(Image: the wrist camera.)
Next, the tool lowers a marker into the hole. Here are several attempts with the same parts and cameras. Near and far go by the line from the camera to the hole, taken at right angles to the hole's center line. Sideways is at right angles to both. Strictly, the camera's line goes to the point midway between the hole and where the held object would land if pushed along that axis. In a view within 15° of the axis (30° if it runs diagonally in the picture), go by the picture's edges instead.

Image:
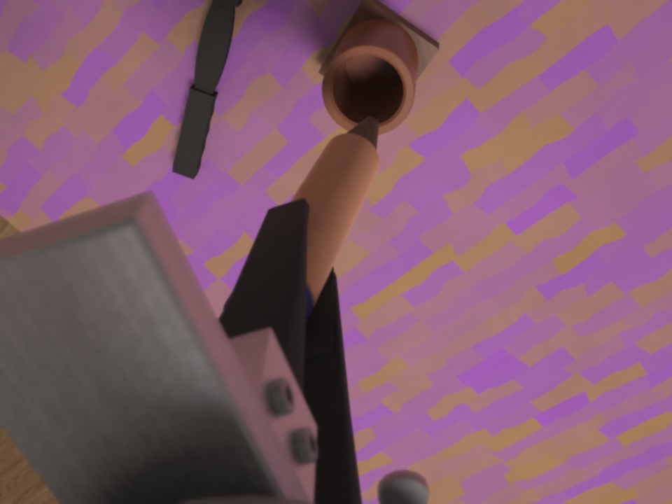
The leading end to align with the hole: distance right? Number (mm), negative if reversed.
-4.9
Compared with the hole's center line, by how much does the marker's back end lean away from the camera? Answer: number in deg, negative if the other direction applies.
6
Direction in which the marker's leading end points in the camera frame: [0.26, -0.55, 0.79]

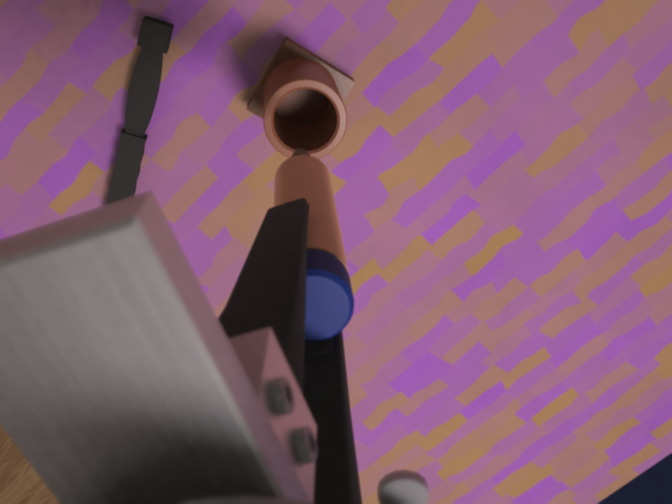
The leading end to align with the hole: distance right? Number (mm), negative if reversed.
3.6
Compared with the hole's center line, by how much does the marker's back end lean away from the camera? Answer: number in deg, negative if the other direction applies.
-1
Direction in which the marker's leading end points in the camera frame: [-0.07, -0.43, 0.90]

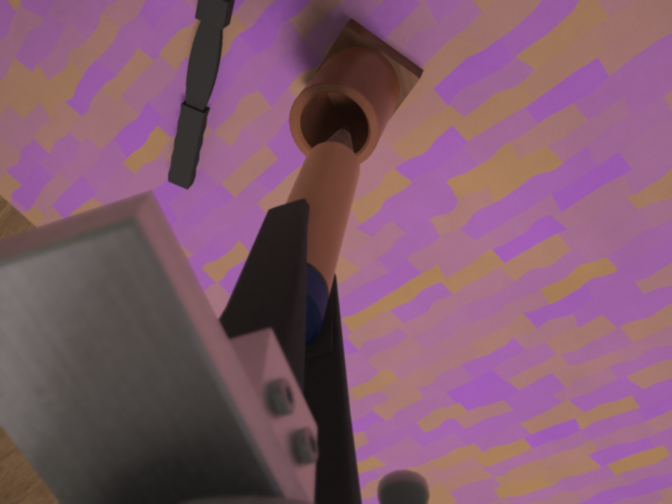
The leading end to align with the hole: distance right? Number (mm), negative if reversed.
-3.6
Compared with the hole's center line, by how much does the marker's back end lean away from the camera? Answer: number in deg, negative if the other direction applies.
-6
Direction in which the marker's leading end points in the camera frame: [0.13, -0.51, 0.85]

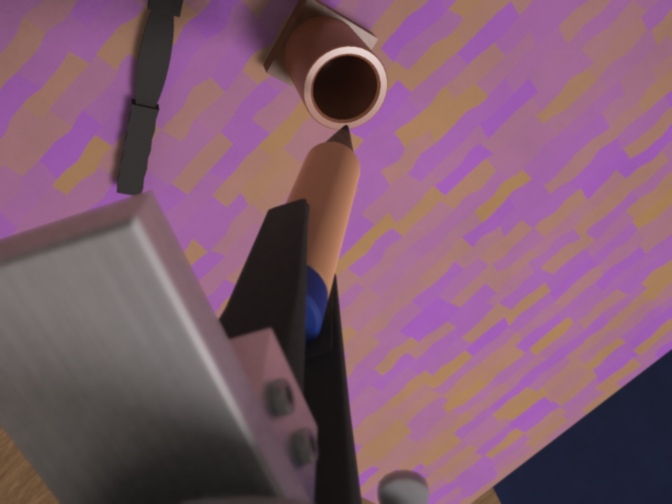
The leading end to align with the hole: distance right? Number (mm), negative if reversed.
5.9
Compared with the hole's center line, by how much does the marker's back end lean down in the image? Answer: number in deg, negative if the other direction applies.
-3
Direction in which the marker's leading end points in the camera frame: [0.13, -0.51, 0.85]

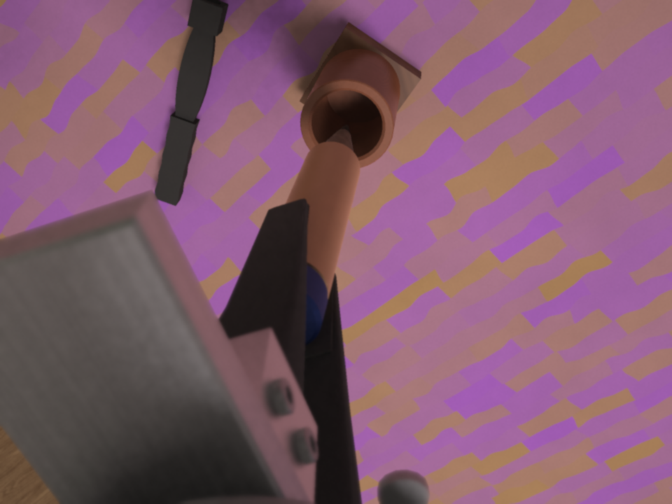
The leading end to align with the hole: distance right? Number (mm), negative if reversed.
0.0
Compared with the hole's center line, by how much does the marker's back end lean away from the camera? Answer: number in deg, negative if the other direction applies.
0
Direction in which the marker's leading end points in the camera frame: [0.13, -0.51, 0.85]
